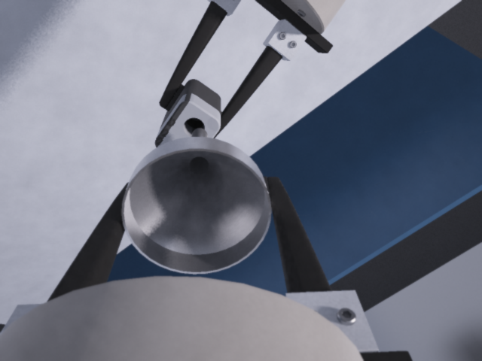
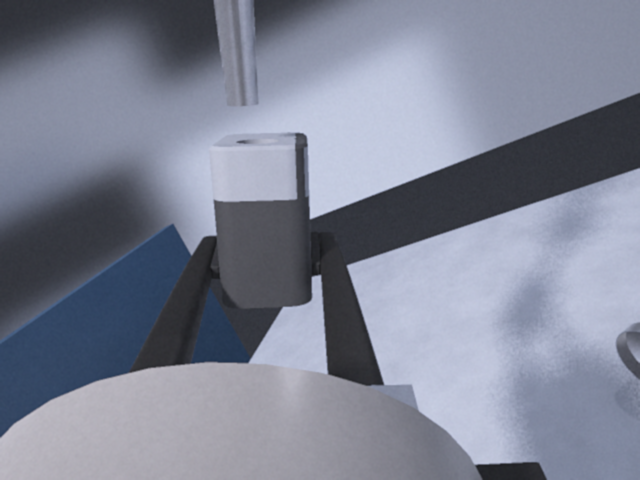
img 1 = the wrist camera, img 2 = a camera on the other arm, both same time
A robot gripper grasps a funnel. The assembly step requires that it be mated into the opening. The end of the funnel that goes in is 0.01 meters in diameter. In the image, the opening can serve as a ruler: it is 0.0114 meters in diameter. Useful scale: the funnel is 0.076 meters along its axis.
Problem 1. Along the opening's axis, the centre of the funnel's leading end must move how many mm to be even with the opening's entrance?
9.6 mm
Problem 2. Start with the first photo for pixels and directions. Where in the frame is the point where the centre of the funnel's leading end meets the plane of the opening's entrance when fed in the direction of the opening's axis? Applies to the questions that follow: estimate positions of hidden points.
[200, 128]
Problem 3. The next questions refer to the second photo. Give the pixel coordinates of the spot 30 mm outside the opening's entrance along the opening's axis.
[250, 18]
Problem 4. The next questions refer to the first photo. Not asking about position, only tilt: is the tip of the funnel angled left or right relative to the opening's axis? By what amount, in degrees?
2° left
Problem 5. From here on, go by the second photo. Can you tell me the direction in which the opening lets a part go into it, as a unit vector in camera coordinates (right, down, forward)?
[0.02, 0.96, 0.29]
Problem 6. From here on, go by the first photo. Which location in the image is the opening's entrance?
[194, 127]
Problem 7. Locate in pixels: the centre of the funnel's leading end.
[199, 135]
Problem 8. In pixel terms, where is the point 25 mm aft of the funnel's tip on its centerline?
[199, 155]
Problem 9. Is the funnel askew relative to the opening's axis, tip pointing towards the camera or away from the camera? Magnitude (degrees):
3° away
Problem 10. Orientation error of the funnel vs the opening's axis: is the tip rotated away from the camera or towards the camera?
away
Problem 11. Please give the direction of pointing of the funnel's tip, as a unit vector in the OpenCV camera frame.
[-0.09, -0.46, 0.89]
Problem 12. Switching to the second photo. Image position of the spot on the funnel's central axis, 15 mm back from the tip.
[237, 41]
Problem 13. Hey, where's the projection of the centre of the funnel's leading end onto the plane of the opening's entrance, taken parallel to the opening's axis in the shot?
[245, 142]
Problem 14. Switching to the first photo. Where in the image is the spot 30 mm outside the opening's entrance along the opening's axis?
[189, 152]
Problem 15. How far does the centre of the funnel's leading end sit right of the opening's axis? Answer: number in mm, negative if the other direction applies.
+3.5
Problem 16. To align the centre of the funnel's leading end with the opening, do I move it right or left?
left
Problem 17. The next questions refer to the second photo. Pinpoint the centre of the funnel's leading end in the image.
[243, 104]
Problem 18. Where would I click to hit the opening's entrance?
[257, 141]
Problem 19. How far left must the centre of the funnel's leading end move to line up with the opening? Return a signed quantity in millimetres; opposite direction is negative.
-3.2
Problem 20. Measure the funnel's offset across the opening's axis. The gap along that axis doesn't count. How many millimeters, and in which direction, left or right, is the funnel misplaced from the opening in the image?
3.2 mm, left
